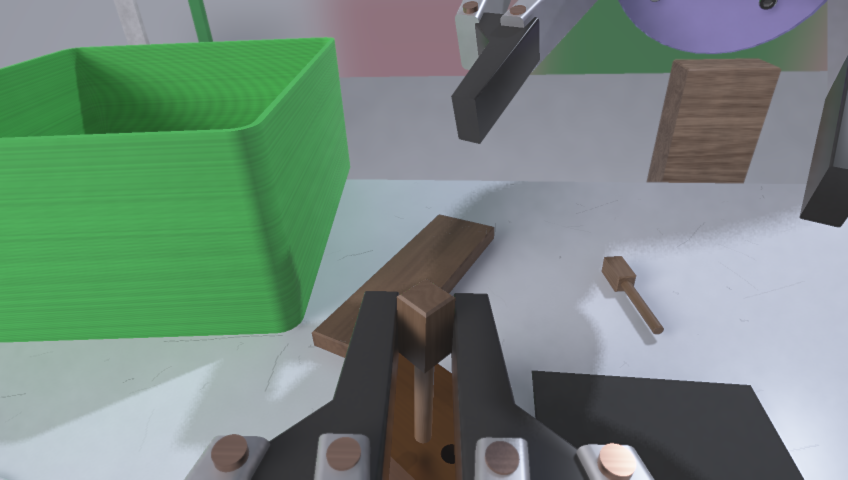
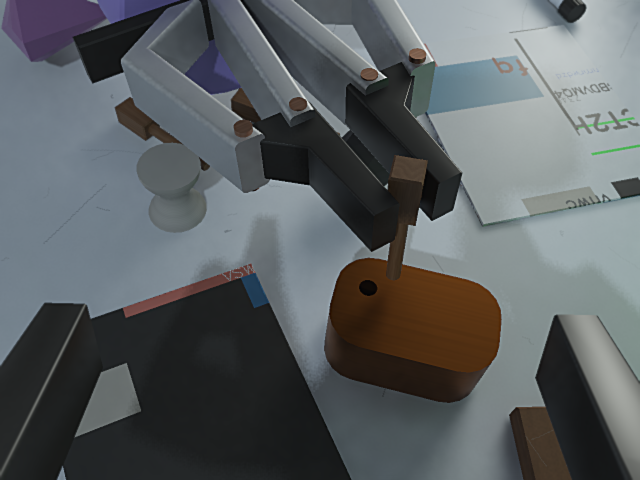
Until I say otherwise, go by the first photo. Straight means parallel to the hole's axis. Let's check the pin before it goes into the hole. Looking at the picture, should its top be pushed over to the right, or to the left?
Left
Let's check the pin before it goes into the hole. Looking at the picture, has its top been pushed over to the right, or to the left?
Right
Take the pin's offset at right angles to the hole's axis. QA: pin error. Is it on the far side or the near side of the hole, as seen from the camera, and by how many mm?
Far side, 1.9 mm
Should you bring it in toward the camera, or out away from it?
In toward the camera
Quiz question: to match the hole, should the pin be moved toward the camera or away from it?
Toward it
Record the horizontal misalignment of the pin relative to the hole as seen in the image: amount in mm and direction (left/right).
6.6 mm left
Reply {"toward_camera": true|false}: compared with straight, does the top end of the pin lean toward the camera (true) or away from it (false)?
{"toward_camera": true}
